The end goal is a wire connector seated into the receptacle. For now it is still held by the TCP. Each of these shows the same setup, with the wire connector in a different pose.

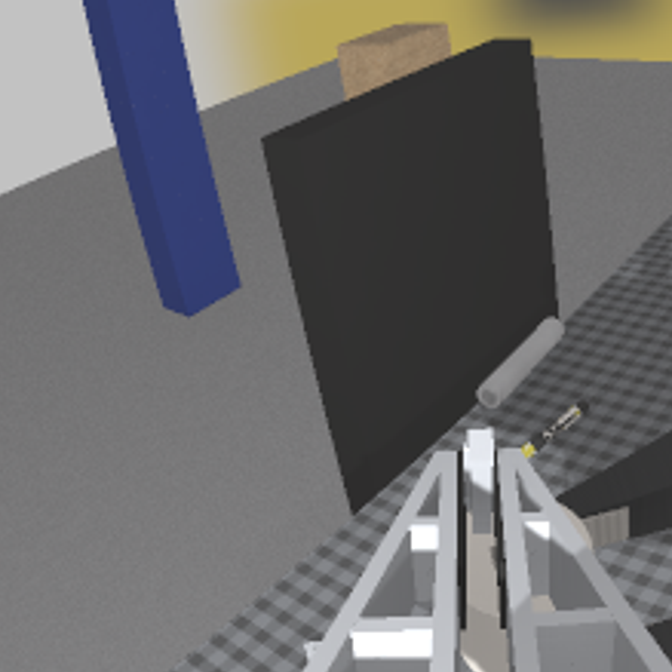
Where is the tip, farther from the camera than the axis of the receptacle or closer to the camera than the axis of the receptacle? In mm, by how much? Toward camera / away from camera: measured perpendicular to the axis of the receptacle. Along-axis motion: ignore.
0.5 mm closer
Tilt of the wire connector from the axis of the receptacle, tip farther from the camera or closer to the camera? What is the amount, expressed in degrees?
0 degrees
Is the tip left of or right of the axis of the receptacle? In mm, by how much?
4.1 mm left
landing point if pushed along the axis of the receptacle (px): [485, 560]
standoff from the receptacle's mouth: 17.2 mm

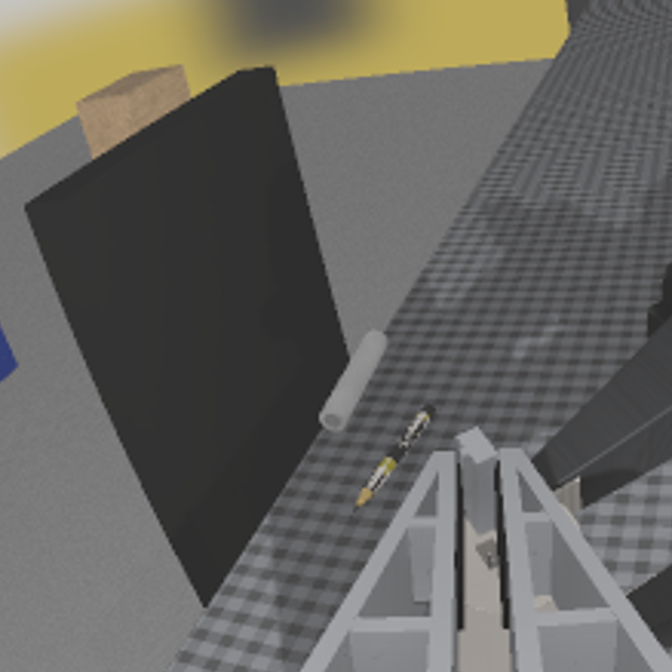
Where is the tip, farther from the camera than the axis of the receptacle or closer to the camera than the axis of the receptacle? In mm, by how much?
3.5 mm farther
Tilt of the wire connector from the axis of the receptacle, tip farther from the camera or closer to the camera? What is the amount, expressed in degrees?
0 degrees
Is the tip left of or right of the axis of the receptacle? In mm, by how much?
2.3 mm left
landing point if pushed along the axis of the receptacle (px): [480, 541]
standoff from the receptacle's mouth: 8.4 mm

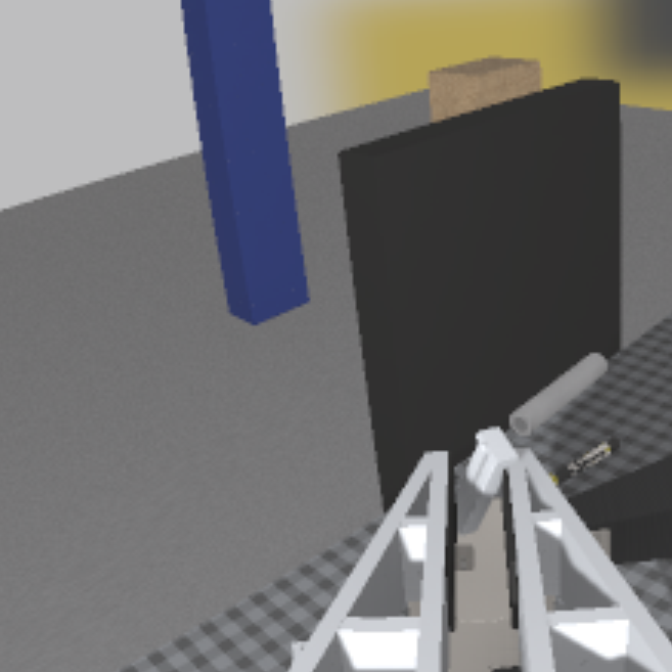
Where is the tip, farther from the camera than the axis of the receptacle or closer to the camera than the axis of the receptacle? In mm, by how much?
2.8 mm farther
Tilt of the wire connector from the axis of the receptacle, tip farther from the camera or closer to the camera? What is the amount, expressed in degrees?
2 degrees farther
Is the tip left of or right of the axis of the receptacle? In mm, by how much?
0.3 mm right
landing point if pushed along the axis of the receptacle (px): [463, 548]
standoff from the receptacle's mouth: 10.3 mm

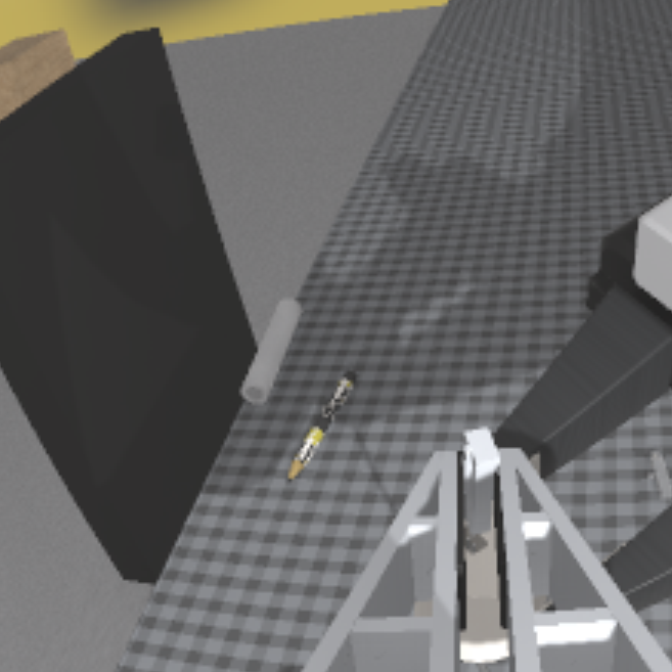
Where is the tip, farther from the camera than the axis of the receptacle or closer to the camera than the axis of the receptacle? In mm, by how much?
1.3 mm closer
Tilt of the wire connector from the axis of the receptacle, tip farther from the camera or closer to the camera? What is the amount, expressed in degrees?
4 degrees closer
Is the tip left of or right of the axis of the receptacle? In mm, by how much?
1.0 mm right
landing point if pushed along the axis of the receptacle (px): [475, 543]
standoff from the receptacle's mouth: 10.4 mm

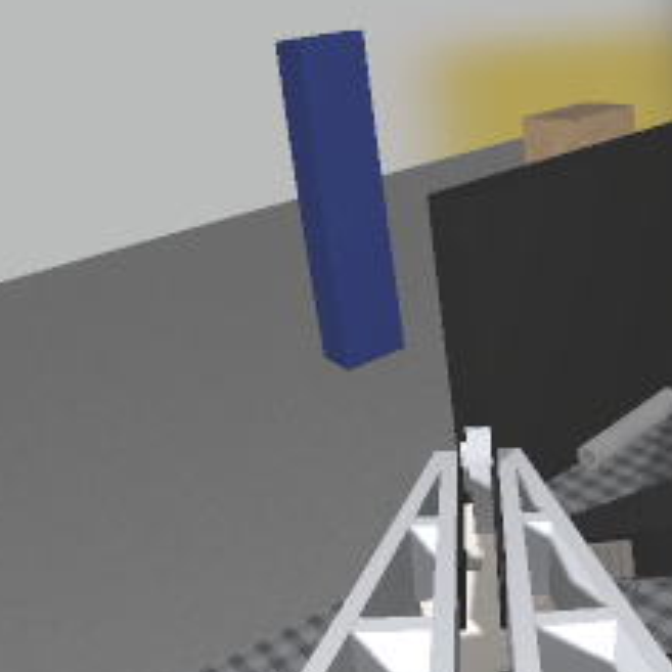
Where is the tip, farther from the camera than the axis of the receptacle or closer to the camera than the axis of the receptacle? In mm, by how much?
1.3 mm farther
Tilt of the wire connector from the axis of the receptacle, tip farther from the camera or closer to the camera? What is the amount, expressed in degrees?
5 degrees farther
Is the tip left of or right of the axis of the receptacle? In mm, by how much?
3.9 mm right
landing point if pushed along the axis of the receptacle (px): [488, 551]
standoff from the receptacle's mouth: 10.4 mm

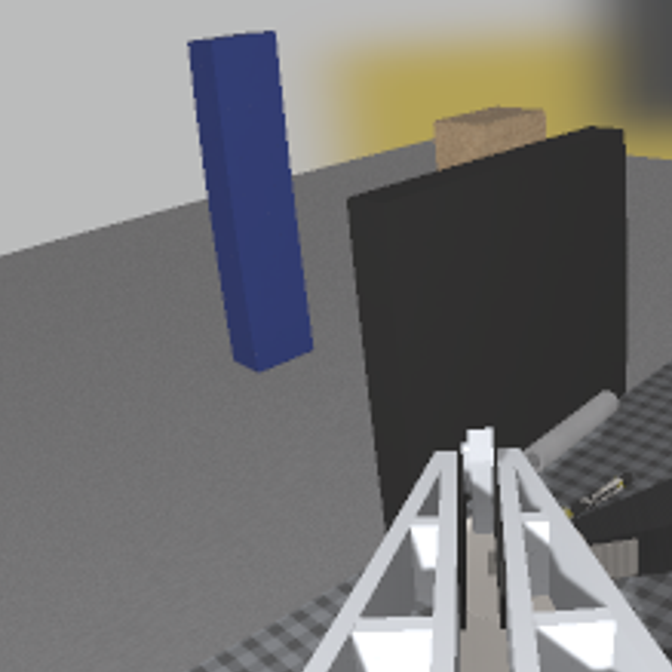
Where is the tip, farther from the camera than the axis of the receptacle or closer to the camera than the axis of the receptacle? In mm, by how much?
0.6 mm farther
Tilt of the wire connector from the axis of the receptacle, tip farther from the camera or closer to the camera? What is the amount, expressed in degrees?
6 degrees farther
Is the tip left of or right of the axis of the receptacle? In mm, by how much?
3.3 mm left
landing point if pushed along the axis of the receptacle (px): [484, 561]
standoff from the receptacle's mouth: 14.9 mm
